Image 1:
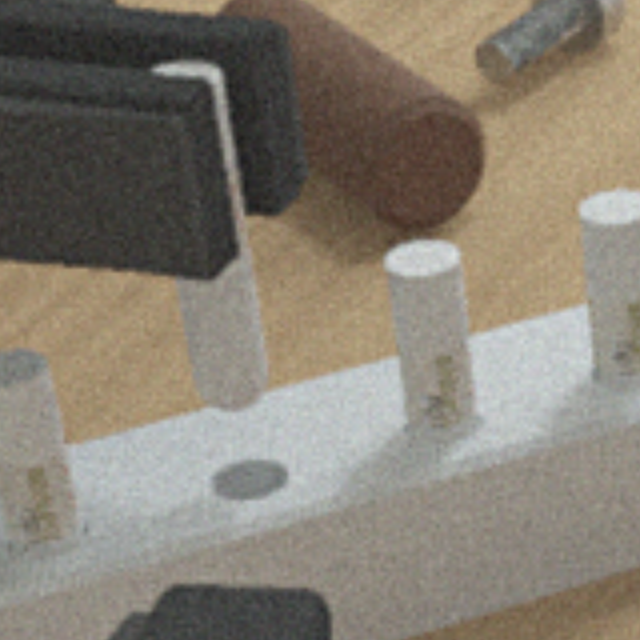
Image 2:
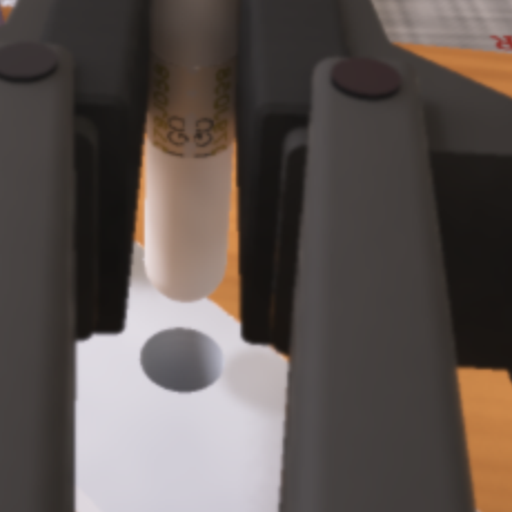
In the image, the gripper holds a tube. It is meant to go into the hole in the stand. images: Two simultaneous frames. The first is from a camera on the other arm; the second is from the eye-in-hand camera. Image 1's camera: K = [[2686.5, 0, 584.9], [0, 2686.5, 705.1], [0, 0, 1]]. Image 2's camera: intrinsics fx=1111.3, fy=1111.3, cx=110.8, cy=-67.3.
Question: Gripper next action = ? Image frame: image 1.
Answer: It's lined up and straight, so push it straight in.
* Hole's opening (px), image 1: (249, 479)
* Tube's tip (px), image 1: (236, 406)
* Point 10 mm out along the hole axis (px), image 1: (236, 406)
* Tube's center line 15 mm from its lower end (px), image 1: (216, 290)
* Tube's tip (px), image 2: (184, 290)
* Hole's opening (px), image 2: (182, 359)
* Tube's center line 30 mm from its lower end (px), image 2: (193, 46)
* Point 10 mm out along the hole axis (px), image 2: (184, 288)
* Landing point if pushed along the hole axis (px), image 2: (181, 359)
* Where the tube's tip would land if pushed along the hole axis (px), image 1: (249, 479)
